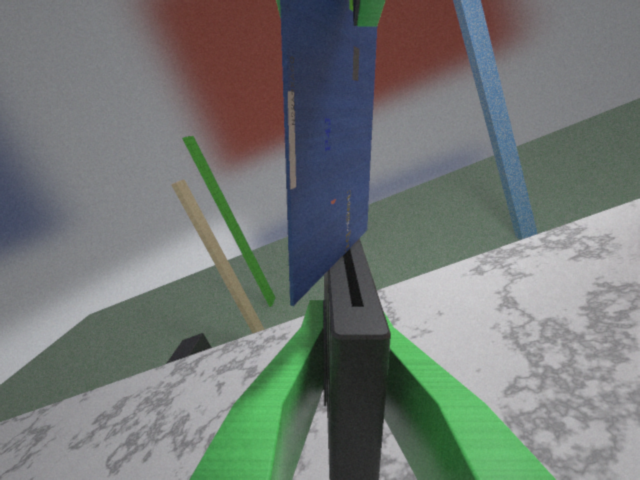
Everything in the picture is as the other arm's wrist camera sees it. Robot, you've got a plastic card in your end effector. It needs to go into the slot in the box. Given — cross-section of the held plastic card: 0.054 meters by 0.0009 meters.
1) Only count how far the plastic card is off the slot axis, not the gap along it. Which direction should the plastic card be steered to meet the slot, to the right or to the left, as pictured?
It should be steered to the right.
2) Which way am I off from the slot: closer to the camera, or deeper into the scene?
Closer to the camera.
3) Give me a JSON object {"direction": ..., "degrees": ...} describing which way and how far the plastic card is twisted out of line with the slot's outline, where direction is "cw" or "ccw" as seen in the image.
{"direction": "cw", "degrees": 24}
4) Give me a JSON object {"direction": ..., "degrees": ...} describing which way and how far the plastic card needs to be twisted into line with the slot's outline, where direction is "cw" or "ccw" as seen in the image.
{"direction": "ccw", "degrees": 24}
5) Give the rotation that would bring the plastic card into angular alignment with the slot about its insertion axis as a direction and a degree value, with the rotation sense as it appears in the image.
anticlockwise 24 deg
